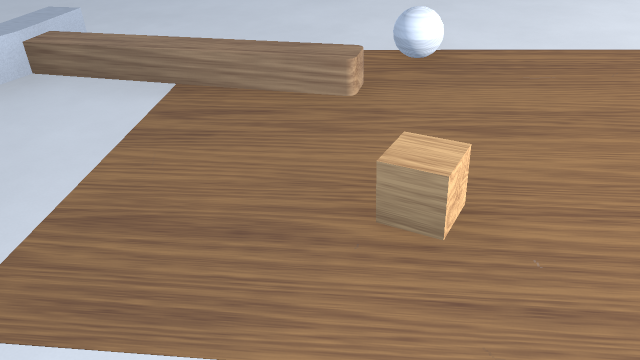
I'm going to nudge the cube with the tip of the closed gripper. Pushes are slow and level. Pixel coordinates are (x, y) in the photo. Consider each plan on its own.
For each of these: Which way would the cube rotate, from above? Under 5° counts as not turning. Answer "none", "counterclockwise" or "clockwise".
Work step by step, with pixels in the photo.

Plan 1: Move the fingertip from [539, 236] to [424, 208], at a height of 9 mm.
Center of mass: [423, 183]
Looking along the push, its line passes 10 mm left of the center of mass.
Pushing on the left turns it clockwise.
Answer: clockwise

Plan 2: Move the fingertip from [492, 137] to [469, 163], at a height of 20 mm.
Center of mass: [423, 183]
Looking along the push, its line passes 14 mm left of the center of mass.
Pushing on the left turns it clockwise.
Answer: clockwise
